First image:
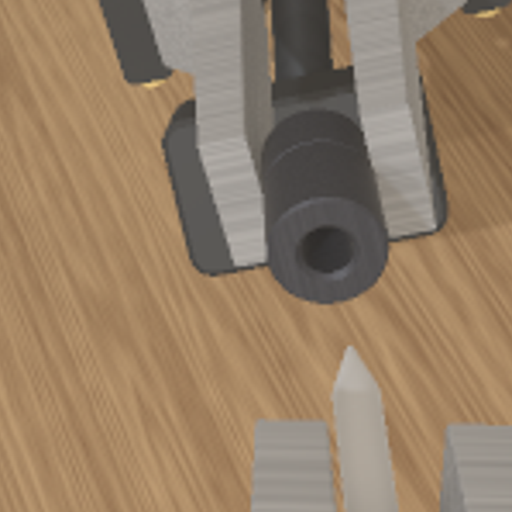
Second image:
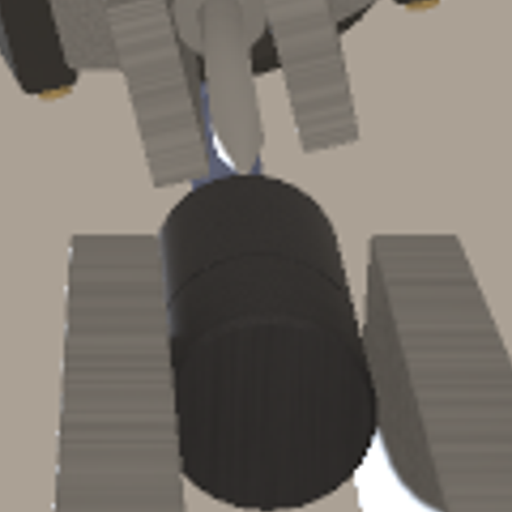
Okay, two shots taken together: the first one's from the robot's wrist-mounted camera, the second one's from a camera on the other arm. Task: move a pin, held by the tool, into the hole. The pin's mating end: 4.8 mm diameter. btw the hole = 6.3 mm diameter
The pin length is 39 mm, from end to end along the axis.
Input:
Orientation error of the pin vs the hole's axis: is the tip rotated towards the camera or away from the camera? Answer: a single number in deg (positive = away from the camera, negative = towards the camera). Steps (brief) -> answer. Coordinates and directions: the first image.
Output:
Tip at (350, 348)
20 mm back along its center line: (368, 487)
If it were straight, that would be at (367, 475)
The difference has a component of 12.7 px away from the camera
At about 8.91 px/mm, that's 12.7 / 8.91 = 1.4 mm
Its rear end leans asin(1.4 / 20) = 4° that way, so its tip points towards the camera
Final answer: -4
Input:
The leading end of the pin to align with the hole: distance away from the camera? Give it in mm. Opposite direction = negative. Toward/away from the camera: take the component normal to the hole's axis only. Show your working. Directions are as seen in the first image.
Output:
Tip at (350, 348), hole at (327, 253)
Gap along the axis ≈ 25.3 mm
Pushed straight in, it lands at (333, 222)
Its miss has a component of 29.2 px towards the camera
Scale that way ≈ 7.44 px/mm
Offset = 29.2 / 7.44 = 3.9 mm
Final answer: 3.9
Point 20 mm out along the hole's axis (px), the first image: (340, 351)
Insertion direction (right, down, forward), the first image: [0.01, -0.41, 0.91]
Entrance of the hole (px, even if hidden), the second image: (246, 258)
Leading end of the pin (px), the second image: (244, 174)
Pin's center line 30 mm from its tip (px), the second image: (224, 42)
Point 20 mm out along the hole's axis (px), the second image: (232, 158)
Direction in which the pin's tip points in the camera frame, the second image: [-0.03, 0.30, -0.95]
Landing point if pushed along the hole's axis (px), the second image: (263, 303)
